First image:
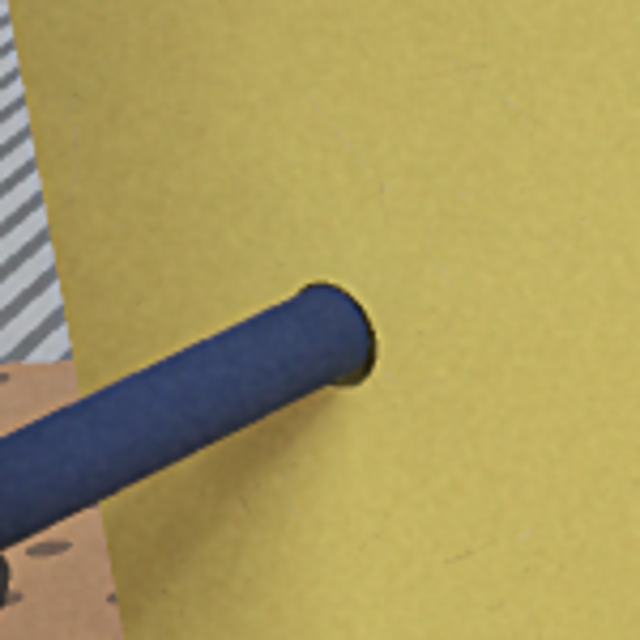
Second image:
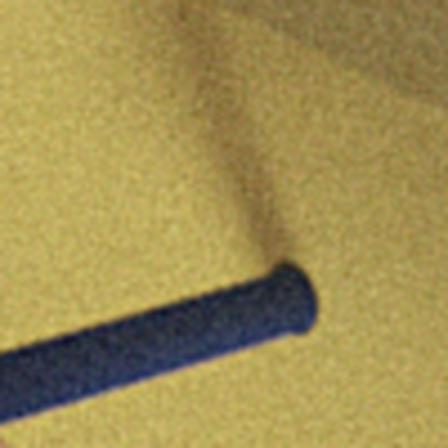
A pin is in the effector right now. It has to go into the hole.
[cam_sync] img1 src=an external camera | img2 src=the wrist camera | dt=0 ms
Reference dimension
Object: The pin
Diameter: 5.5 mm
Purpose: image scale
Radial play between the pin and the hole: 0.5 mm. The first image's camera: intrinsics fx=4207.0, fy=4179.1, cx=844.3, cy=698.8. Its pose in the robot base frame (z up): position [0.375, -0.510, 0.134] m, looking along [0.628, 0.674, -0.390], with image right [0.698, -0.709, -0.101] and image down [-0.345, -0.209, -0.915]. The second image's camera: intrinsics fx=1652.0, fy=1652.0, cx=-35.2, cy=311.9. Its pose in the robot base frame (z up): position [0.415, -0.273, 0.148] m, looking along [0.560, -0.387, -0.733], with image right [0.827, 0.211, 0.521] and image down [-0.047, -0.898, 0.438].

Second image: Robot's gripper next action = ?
It's lined up and straight, so slide it straight in.
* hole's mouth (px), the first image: (332, 335)
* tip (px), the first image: (330, 330)
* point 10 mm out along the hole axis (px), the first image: (221, 390)
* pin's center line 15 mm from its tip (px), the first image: (160, 415)
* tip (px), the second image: (293, 300)
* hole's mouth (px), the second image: (292, 298)
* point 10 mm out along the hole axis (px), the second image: (197, 326)
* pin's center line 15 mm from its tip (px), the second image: (149, 343)
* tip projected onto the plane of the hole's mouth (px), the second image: (294, 300)
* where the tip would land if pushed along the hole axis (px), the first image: (332, 329)
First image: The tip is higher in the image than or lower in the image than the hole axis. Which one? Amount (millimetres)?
0 mm
